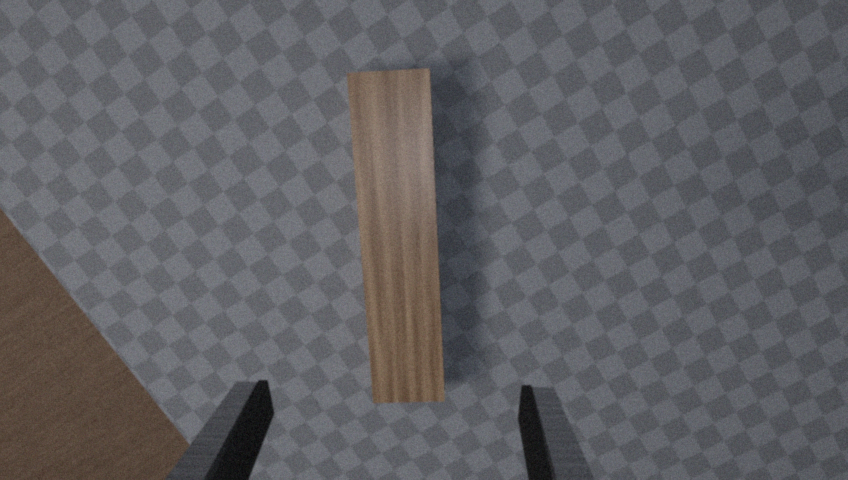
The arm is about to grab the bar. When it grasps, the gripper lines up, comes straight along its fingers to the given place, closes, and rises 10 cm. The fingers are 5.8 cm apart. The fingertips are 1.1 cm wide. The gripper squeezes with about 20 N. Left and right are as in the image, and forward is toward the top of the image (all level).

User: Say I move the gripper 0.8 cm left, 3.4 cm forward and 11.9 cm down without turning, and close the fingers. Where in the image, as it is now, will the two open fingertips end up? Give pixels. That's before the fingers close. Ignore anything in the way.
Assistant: (336, 190) and (463, 191)

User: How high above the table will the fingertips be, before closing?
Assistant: 0.9 cm

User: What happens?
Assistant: It's held firmly, and lifts cleanly.

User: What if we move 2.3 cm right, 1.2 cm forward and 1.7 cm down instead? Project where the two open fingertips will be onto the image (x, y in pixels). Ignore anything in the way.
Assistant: (375, 323) and (599, 326)

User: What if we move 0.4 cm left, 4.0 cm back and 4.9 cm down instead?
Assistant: (313, 426) and (479, 430)

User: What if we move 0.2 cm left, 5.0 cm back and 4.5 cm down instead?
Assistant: (319, 457) and (486, 461)

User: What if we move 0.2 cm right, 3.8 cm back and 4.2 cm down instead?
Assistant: (327, 433) and (500, 436)

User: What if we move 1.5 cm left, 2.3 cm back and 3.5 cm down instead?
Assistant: (267, 403) and (450, 407)

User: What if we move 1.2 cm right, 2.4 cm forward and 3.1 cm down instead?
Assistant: (343, 264) and (547, 267)
